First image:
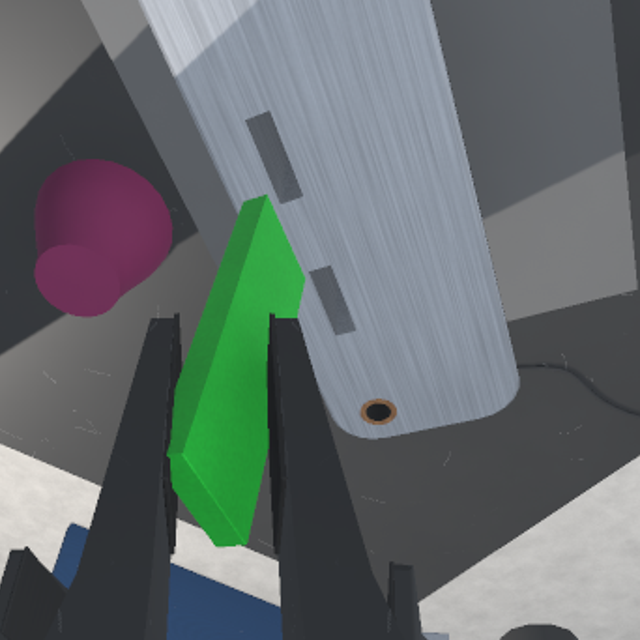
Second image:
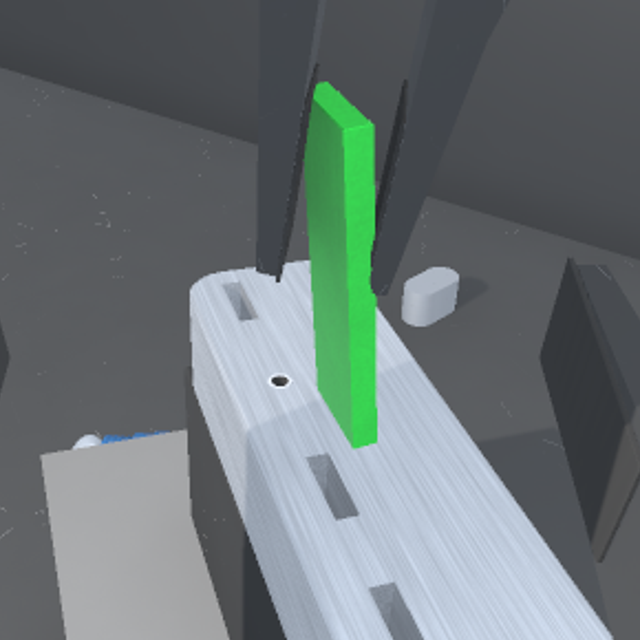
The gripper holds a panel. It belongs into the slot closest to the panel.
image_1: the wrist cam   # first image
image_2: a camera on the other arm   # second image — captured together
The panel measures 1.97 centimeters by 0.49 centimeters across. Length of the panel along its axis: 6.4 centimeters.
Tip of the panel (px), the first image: (275, 240)
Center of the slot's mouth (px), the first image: (275, 159)
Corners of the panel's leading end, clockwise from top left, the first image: (243, 201), (267, 193), (305, 278), (283, 283)
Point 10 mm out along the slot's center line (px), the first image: (271, 181)
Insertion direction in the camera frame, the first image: [0.12, -0.68, 0.73]
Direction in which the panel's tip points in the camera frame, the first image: [0.20, -0.69, 0.69]
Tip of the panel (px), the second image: (346, 415)
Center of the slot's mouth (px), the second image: (331, 485)
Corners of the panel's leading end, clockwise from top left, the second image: (317, 389), (339, 383), (377, 443), (353, 450)
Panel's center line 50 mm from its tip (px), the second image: (337, 184)
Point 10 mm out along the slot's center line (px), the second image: (334, 450)
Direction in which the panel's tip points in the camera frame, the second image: [0.07, 0.80, 0.60]
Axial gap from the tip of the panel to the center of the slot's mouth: 24 mm
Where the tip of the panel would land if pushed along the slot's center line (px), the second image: (339, 503)
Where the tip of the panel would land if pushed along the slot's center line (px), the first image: (283, 182)
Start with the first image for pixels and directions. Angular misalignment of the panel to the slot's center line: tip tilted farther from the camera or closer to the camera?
Closer
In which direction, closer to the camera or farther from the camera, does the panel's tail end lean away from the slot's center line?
Farther
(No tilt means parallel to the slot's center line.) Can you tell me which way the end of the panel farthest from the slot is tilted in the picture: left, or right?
Left
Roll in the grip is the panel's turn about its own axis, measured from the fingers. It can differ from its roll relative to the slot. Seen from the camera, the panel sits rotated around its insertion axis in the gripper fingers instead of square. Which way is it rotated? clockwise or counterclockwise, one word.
counterclockwise
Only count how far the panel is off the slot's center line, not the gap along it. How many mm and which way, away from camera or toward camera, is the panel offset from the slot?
5 mm away from the camera.
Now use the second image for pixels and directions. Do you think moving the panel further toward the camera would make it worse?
Yes
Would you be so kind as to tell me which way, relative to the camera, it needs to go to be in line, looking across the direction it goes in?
Away from the camera
